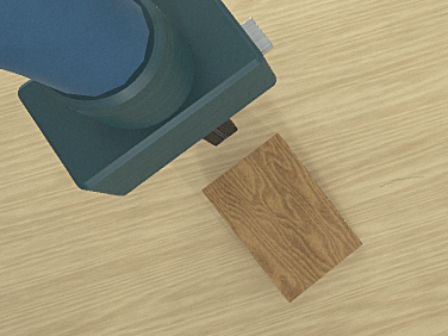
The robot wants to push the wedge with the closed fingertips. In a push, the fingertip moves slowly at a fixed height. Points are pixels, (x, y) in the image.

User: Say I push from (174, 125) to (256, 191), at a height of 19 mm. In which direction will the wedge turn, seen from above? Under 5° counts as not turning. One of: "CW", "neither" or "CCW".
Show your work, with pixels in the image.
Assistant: In the image, it goes mostly right.
The center of mass is at (274, 203).
The push's line passes through the center of mass.
Pushing right, through the center of mass, slides it with almost no turn.
Answer: neither
